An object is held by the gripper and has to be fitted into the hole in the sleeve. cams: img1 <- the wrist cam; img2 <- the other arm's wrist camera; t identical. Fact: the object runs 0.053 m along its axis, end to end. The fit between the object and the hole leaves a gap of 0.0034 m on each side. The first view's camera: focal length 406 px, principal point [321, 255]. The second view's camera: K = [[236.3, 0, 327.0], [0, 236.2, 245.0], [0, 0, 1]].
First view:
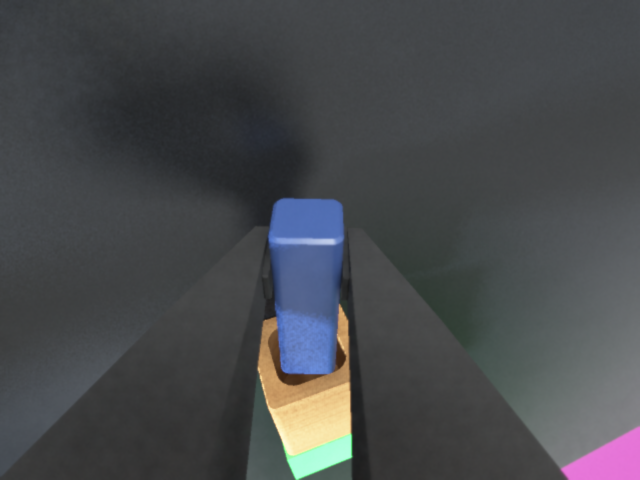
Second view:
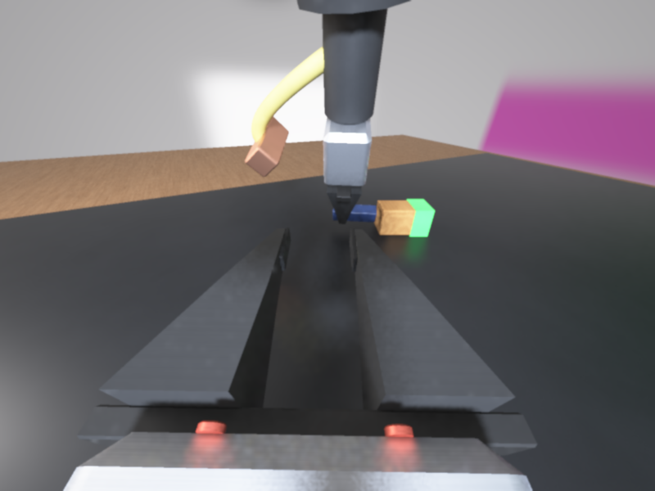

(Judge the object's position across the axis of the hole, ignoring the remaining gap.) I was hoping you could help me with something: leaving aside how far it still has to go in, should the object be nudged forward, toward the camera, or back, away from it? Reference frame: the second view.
back
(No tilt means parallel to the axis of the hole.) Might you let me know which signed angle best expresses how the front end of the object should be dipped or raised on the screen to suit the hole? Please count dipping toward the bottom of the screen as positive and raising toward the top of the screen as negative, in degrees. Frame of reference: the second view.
-2.7°
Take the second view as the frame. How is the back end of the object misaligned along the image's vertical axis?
Tilted up
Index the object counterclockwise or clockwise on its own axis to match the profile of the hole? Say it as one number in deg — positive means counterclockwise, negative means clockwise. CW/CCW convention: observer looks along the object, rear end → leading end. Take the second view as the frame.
19.5
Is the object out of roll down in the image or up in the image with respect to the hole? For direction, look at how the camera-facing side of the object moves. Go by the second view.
Down
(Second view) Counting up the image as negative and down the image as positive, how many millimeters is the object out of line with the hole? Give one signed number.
-4.3 mm
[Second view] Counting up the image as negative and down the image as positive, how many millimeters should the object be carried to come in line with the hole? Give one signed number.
+4.3 mm
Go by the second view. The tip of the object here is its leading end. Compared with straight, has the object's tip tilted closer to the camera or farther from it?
Closer to the camera.
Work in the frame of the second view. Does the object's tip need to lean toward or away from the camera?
It needs to lean away from the camera.
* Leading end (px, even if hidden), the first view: [308, 352]
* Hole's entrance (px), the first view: [306, 348]
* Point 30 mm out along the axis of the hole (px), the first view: [293, 290]
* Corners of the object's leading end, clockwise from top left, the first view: [287, 332], [332, 333], [332, 373], [283, 372]
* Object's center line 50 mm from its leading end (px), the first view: [307, 228]
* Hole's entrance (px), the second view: [378, 217]
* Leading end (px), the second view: [375, 213]
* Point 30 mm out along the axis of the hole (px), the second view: [355, 217]
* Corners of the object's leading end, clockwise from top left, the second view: [376, 205], [376, 213], [374, 222], [374, 213]
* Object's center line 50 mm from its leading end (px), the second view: [335, 212]
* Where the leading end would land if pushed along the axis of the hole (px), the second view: [379, 213]
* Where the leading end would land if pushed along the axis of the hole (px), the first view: [310, 359]
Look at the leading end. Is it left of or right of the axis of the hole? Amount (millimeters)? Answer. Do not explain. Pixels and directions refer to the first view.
Right, 0.6 mm
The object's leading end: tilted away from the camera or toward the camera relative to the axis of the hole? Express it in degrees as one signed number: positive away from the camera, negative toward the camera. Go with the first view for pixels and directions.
-1.1
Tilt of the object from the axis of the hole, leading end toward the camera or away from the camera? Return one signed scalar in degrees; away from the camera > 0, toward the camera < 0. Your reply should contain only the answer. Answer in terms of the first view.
-1.1
